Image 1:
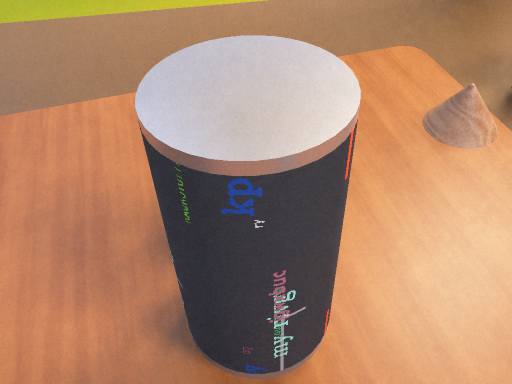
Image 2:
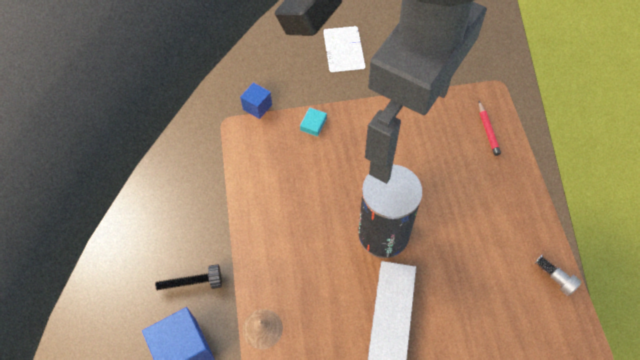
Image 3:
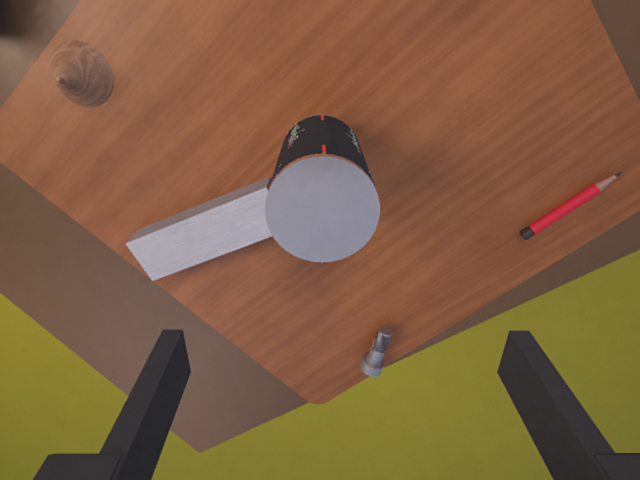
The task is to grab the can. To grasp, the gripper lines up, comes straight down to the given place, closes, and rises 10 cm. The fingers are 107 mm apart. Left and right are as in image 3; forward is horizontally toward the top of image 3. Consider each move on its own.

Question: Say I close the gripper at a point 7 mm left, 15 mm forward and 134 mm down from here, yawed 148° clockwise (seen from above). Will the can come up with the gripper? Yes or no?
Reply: Yes

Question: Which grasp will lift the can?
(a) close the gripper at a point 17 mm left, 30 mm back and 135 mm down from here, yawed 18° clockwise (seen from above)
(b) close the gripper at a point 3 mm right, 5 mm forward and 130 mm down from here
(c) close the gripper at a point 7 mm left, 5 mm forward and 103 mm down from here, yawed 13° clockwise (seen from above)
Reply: (b)

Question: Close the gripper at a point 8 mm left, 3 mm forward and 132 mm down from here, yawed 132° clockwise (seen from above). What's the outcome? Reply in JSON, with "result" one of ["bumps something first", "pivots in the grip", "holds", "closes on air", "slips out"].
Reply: {"result": "holds"}

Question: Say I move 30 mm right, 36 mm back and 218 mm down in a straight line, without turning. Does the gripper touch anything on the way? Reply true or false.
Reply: true

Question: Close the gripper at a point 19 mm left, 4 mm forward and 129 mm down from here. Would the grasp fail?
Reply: No

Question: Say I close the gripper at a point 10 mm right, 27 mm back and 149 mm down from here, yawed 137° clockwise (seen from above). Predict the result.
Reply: A finger catches its edge, and pushes it aside.
